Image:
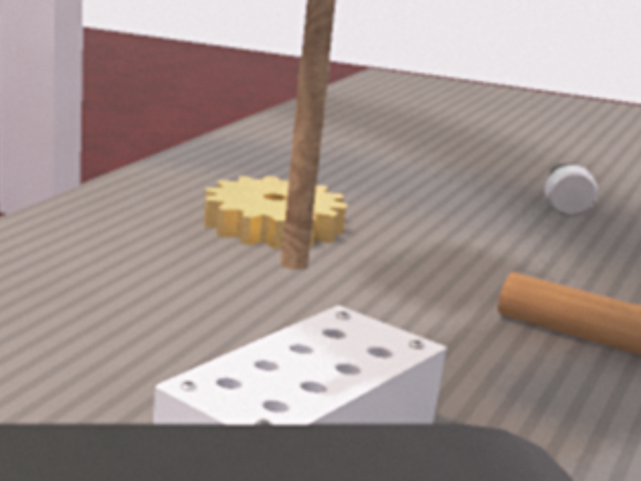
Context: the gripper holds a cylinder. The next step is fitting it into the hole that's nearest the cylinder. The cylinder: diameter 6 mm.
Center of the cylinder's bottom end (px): [294, 266]
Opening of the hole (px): [276, 405]
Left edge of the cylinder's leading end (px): [280, 265]
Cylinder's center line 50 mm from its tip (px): [318, 30]
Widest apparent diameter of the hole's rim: 29 px
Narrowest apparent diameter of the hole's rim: 14 px
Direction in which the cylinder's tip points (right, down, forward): [-0.04, 0.96, 0.28]
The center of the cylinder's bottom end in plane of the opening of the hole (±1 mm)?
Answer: No
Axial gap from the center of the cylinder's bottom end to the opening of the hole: 35 mm
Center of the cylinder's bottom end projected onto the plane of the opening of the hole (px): [278, 404]
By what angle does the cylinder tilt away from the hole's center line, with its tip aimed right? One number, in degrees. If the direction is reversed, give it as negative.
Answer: 1
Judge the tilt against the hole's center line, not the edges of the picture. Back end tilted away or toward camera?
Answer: away
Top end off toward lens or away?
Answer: away
